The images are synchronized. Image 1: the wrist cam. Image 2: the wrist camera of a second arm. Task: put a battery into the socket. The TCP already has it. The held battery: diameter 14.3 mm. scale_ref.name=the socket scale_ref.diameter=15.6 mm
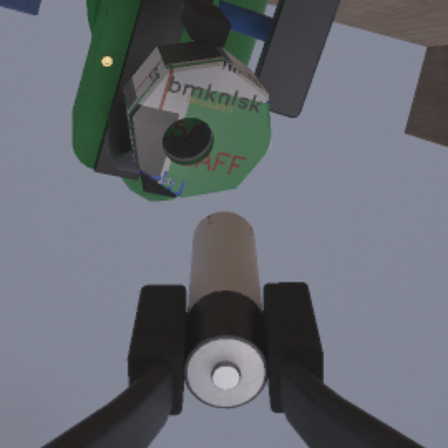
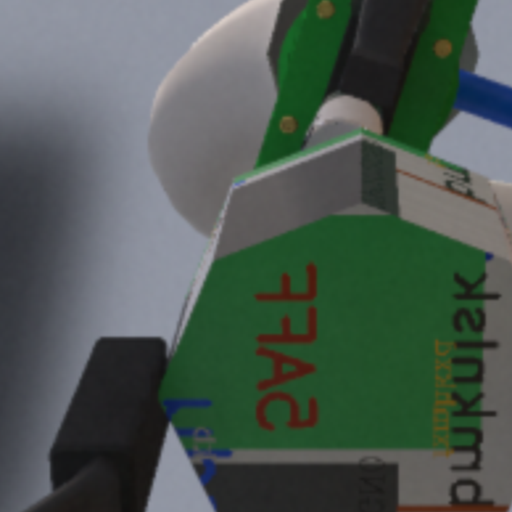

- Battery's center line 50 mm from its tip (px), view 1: (225, 373)
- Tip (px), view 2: (339, 158)
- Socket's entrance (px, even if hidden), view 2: (332, 314)

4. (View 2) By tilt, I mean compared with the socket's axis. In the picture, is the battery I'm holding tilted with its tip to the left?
Yes

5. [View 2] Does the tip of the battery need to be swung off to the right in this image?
Yes.
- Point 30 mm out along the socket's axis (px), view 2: (336, 221)
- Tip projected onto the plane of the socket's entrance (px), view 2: (331, 314)
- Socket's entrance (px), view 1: (188, 141)
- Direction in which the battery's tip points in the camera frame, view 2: [-0.03, 0.04, -1.00]

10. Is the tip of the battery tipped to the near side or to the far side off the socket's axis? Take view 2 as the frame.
Near side
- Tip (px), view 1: (223, 239)
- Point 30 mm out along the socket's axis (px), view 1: (204, 186)
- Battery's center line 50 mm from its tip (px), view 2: (350, 120)
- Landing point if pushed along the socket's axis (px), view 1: (188, 141)
